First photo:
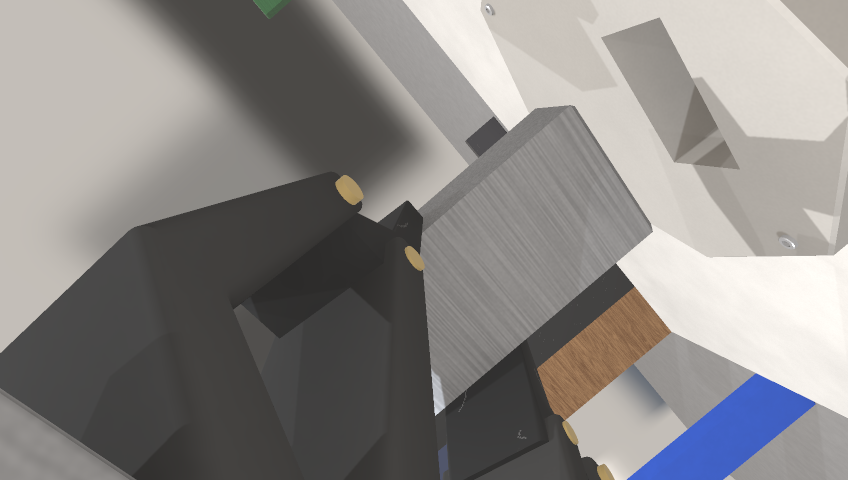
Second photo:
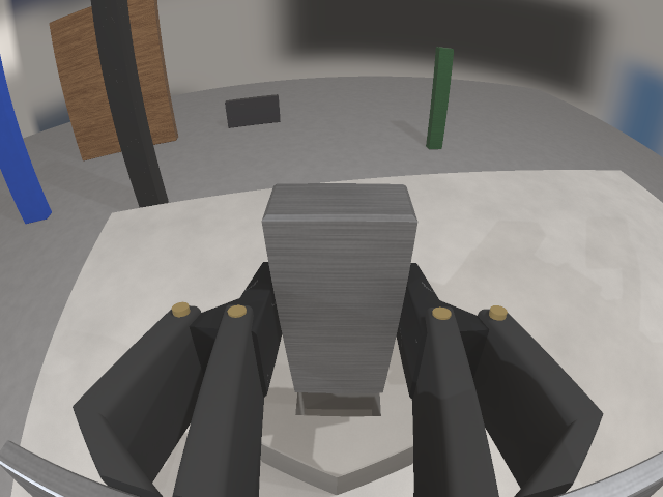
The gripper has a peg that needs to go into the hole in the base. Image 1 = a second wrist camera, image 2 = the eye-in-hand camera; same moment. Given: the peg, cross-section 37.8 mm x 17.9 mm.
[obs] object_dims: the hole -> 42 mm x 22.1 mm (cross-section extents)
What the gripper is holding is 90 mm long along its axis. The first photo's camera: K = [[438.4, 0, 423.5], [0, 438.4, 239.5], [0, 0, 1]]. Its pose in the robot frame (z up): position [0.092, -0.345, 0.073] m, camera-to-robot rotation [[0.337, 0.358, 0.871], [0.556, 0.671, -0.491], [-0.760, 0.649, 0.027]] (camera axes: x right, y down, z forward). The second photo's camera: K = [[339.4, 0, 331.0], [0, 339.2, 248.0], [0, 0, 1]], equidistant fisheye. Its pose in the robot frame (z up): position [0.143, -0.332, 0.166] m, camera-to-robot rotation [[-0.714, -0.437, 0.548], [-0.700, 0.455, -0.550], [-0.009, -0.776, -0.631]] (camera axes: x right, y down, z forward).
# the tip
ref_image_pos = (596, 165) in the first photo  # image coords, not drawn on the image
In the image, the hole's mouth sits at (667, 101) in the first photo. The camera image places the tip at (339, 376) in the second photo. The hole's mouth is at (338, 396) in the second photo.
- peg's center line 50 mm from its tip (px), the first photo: (443, 296)
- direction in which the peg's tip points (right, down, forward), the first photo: [0.76, -0.65, -0.03]
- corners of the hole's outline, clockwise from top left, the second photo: (299, 377), (378, 378), (381, 416), (295, 415)
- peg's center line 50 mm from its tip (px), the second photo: (339, 303)
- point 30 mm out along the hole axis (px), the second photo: (339, 367)
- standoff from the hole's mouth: 24.4 mm
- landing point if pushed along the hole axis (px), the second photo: (338, 399)
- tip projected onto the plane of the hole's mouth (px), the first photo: (672, 100)

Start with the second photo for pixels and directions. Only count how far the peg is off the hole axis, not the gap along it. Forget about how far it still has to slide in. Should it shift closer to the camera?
No

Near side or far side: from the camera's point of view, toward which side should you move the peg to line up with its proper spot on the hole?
Far side

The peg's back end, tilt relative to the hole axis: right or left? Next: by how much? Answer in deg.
left, 0.3 deg

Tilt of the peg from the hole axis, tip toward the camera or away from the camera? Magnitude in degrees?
0.0 deg
